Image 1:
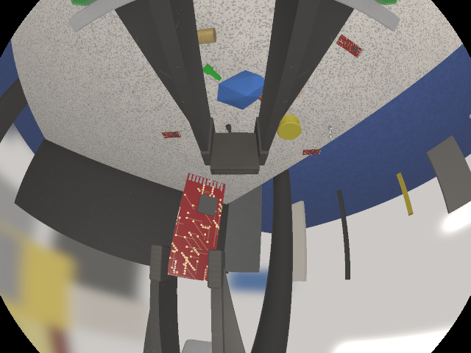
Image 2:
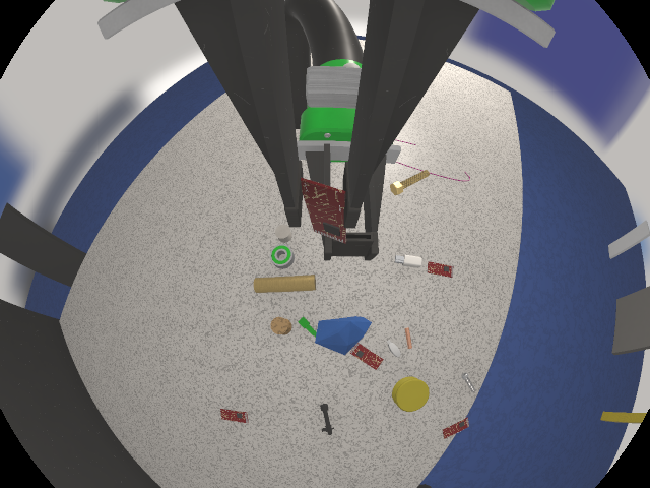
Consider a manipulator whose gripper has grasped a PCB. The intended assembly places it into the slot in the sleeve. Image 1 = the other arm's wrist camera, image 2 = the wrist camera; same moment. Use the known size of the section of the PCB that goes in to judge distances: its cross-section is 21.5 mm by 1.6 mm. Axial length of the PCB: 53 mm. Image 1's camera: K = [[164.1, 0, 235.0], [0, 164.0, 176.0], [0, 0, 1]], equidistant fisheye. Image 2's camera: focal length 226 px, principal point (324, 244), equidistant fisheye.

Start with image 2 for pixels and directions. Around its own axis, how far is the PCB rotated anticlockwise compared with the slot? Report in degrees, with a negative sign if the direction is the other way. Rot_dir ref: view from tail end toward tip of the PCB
-25
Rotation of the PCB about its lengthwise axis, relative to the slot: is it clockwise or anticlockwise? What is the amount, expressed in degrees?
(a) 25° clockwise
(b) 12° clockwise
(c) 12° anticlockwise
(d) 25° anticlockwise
a
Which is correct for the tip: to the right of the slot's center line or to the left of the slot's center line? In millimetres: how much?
left, 14.5 mm
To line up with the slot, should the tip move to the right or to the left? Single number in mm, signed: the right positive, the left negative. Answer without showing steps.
14.5
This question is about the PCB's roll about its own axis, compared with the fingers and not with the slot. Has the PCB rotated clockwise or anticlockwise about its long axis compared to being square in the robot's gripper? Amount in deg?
clockwise, 24°
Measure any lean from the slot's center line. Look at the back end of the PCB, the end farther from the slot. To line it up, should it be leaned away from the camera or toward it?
Away
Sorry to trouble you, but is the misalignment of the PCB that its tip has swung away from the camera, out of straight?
Yes
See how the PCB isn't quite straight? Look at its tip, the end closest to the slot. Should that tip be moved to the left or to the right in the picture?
Left
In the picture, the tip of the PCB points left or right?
right
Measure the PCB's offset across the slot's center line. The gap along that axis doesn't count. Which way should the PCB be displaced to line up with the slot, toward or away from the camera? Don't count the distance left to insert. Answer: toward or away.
away
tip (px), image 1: (207, 179)
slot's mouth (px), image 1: (234, 171)
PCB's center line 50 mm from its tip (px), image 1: (190, 273)
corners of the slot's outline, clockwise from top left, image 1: (213, 170), (255, 170), (255, 172), (214, 173)
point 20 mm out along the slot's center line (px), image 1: (235, 206)
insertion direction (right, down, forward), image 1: [-0.01, -0.86, 0.52]
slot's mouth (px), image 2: (353, 236)
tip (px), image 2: (330, 236)
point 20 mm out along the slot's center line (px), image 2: (358, 220)
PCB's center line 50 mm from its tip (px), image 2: (321, 188)
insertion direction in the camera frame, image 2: [-0.02, 0.41, 0.91]
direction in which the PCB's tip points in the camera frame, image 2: [0.09, 0.38, 0.92]
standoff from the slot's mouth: 3.4 mm
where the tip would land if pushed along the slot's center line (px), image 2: (329, 239)
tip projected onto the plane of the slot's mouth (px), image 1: (207, 173)
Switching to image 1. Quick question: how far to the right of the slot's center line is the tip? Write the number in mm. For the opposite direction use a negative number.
-15.0
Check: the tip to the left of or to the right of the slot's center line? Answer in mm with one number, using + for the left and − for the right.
15.0
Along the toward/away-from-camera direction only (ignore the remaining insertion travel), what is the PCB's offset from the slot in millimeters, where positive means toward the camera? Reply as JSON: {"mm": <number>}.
{"mm": -3.5}
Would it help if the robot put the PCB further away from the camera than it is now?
No
